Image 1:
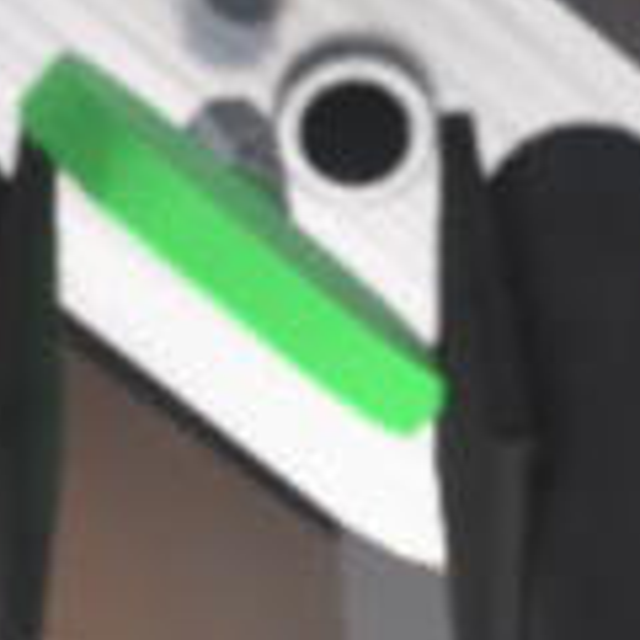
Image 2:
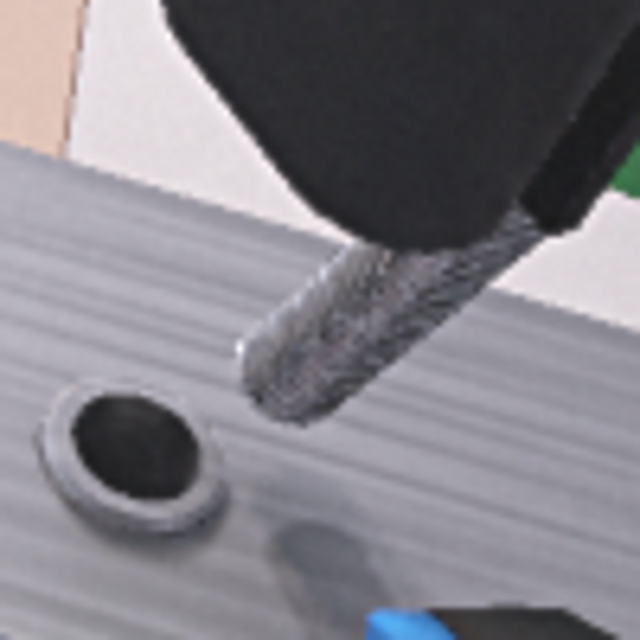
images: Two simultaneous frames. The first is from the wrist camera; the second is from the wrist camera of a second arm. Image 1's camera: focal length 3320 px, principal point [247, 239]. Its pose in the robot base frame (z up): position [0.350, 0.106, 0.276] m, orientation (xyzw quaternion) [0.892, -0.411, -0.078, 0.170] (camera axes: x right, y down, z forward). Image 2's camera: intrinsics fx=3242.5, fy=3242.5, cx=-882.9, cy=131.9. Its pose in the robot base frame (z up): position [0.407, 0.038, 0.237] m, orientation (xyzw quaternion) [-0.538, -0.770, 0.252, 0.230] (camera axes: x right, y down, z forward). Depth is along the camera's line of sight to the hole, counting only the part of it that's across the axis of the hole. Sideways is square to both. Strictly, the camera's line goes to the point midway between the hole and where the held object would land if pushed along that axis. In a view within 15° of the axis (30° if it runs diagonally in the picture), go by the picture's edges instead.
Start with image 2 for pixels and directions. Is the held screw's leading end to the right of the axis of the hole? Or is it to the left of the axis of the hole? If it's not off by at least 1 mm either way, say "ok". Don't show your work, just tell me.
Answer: right

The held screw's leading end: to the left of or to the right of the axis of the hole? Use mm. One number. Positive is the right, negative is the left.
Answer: +3.9

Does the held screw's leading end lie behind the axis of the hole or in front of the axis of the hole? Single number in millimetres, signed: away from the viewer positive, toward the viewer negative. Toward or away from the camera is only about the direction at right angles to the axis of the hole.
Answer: +4.9

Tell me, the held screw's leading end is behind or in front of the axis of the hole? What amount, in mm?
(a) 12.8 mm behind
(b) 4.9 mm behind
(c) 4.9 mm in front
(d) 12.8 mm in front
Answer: b

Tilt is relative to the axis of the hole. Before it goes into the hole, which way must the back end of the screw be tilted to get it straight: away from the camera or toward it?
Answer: The back end must be tilted 8° away from the camera.

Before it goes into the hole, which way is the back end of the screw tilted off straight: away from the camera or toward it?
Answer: The back end is tilted 8° toward the camera.

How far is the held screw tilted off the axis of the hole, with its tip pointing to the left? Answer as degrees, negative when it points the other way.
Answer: +10

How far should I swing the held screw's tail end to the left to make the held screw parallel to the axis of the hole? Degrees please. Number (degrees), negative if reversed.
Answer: +10
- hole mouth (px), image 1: [355, 133]
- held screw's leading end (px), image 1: [229, 144]
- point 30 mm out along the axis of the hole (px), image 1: [376, 378]
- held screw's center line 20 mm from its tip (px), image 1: [234, 206]
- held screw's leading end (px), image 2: [284, 378]
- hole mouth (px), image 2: [137, 446]
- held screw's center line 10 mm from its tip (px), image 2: [394, 284]
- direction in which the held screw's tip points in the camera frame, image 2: [-0.15, 0.46, 0.87]
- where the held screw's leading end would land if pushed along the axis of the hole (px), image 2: [258, 420]
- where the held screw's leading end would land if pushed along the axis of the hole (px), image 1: [229, 122]
